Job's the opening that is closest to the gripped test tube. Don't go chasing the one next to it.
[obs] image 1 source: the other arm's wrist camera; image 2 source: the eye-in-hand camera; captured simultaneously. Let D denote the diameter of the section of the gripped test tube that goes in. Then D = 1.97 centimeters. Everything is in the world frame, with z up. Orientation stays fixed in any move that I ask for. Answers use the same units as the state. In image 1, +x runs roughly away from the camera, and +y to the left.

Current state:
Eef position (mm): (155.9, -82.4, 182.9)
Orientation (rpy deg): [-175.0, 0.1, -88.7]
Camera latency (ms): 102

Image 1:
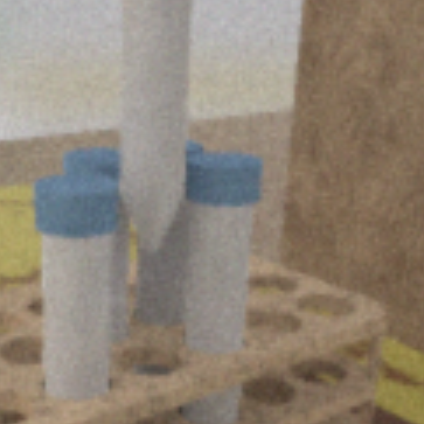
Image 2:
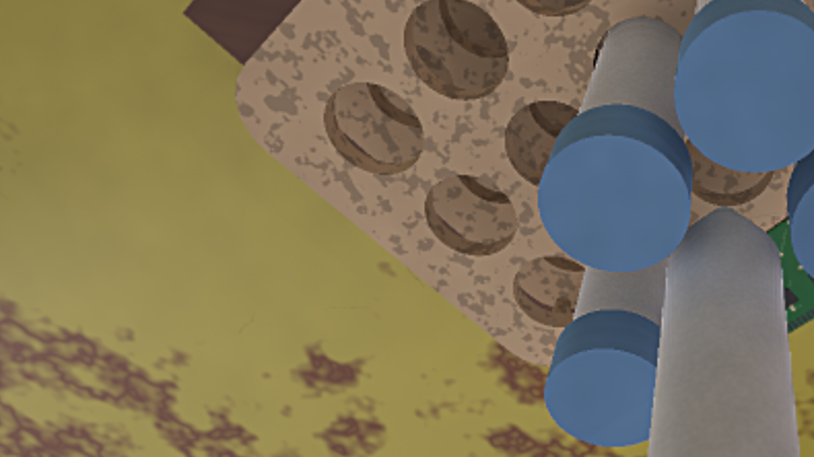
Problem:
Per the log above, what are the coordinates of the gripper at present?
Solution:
(155.9, -82.4, 182.9)

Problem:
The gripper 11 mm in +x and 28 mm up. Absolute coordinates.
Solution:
(166.9, -82.4, 210.9)

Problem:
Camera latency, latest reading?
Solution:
102 ms
